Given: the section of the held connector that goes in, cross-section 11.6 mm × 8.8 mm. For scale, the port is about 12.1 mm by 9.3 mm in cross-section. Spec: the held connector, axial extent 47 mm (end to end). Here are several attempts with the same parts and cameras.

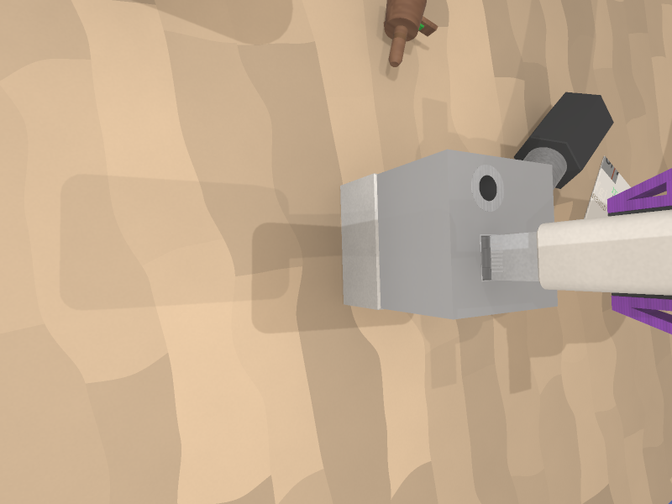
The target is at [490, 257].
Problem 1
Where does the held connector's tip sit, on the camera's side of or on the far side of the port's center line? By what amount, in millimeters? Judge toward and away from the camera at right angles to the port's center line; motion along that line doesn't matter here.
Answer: 0 mm

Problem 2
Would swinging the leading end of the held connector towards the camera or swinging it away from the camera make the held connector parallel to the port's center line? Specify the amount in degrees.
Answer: towards, 0.3 deg

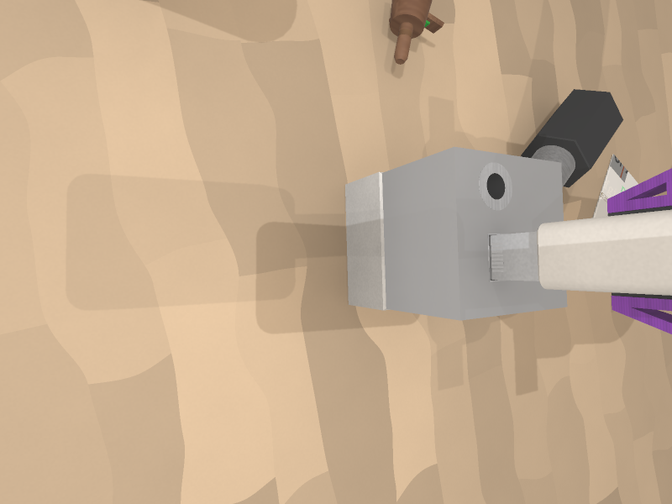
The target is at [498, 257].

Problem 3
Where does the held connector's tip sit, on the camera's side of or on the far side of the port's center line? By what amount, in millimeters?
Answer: 0 mm

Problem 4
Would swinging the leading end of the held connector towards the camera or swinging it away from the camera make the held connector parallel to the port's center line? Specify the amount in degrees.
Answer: 0.0 deg

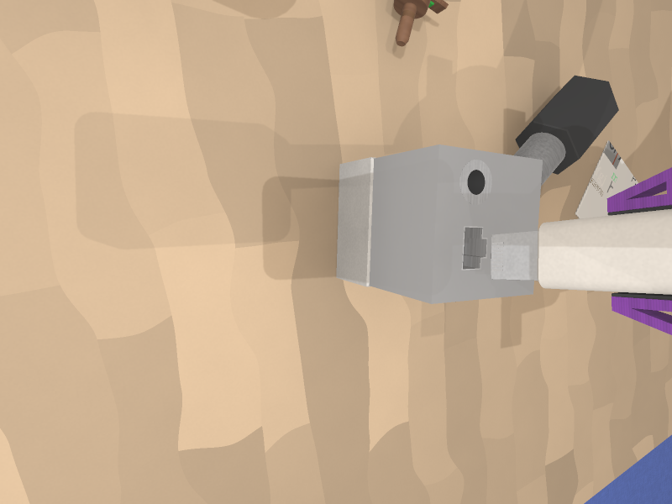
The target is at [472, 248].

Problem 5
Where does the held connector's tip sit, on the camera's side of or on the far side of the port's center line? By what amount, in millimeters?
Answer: camera's side, 1 mm

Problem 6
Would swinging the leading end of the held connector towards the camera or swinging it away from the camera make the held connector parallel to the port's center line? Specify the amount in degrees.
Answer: towards, 0.7 deg

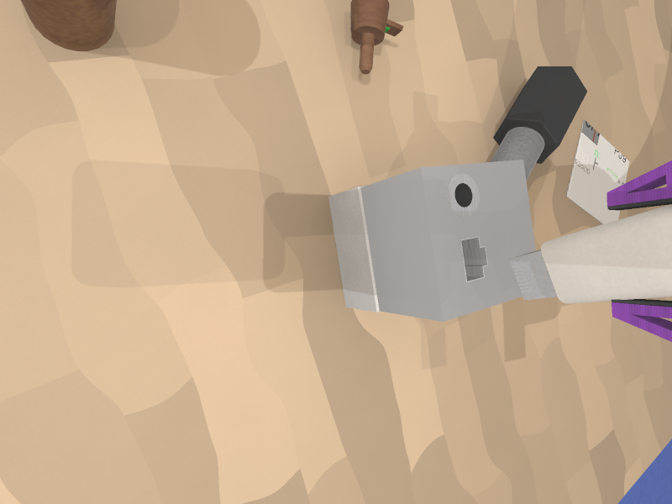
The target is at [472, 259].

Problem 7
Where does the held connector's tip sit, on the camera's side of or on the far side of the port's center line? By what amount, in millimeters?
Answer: far side, 5 mm

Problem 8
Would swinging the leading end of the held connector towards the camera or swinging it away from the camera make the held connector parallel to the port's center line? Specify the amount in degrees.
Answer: towards, 16.7 deg
